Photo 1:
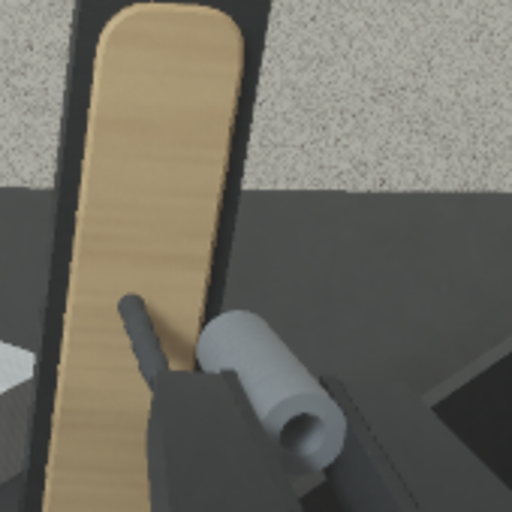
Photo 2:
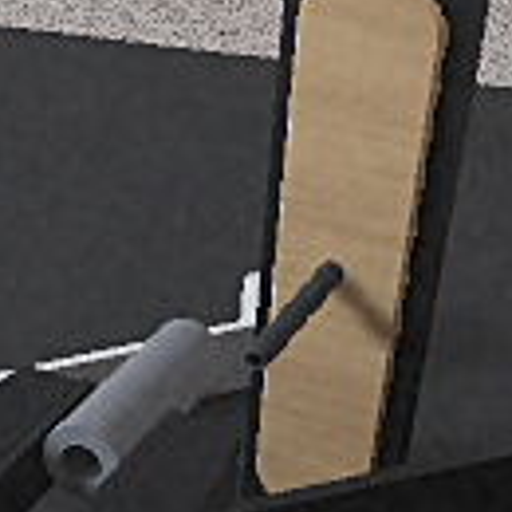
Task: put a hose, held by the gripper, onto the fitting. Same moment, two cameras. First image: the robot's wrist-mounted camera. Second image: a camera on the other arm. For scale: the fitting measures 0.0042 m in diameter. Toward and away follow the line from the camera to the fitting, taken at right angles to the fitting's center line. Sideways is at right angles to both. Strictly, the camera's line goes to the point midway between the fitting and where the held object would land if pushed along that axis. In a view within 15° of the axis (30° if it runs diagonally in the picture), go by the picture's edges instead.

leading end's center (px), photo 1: (234, 346)
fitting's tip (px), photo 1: (160, 383)
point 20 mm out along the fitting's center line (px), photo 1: (186, 451)
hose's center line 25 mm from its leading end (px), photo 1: (297, 428)
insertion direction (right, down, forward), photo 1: [-0.02, -0.44, 0.90]
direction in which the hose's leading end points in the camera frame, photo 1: [-0.07, -0.37, 0.93]
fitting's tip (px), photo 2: (255, 360)
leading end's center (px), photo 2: (189, 352)
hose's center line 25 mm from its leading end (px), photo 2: (89, 456)
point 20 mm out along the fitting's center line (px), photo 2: (190, 435)
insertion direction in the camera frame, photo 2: [0.52, -0.51, 0.68]
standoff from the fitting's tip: 26 mm
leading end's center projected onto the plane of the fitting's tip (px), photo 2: (279, 257)
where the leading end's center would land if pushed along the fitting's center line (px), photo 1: (194, 267)
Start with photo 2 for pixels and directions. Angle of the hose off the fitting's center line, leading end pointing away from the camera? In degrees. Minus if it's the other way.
5
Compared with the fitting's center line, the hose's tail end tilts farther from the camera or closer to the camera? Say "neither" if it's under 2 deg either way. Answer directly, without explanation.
closer
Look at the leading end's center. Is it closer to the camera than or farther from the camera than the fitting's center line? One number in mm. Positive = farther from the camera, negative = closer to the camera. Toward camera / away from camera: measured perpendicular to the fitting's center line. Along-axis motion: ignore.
-15
